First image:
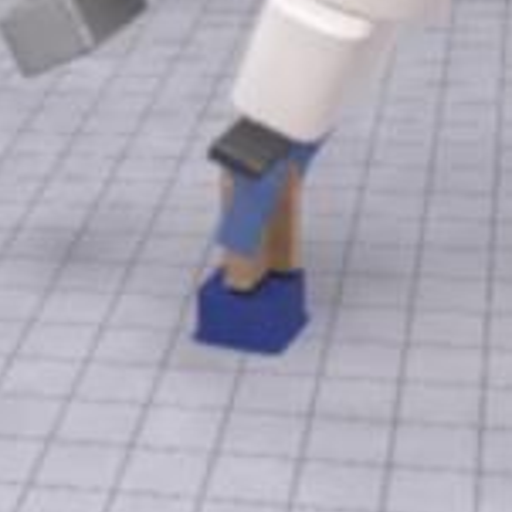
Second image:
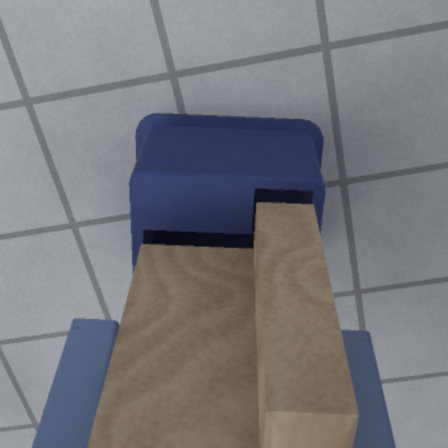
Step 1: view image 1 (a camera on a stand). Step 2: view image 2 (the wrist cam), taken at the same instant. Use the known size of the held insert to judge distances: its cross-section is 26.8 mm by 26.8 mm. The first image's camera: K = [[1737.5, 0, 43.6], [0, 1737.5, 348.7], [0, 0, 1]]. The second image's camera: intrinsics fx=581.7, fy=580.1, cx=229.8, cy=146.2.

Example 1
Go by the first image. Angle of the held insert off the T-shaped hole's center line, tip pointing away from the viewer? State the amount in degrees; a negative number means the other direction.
0.0

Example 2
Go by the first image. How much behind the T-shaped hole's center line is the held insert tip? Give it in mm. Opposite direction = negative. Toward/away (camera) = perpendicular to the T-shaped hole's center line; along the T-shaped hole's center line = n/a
0

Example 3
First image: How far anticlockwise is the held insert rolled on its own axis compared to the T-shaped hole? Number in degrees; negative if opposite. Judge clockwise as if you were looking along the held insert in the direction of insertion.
0.0

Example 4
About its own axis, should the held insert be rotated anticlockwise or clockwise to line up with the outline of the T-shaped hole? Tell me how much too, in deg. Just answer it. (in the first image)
0.0°
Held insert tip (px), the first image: x=251, y=275
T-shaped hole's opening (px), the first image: x=250, y=280
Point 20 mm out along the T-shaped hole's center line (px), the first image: x=250, y=229
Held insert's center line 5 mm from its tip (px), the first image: x=251, y=262
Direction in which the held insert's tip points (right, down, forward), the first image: [0.06, 0.88, 0.47]
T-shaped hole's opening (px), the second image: x=224, y=257
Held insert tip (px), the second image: x=223, y=266
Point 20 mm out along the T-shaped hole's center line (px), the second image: x=220, y=344
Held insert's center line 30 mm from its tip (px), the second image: x=217, y=421
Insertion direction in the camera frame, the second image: [0.02, -0.43, 0.90]
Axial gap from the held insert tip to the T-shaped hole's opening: 2 mm
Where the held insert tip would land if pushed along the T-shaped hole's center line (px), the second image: x=224, y=258
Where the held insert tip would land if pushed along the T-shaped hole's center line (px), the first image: x=251, y=280

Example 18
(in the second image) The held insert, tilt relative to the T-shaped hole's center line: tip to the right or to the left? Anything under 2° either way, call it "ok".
ok

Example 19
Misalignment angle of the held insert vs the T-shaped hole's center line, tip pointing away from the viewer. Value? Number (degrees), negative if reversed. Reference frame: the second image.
0.0
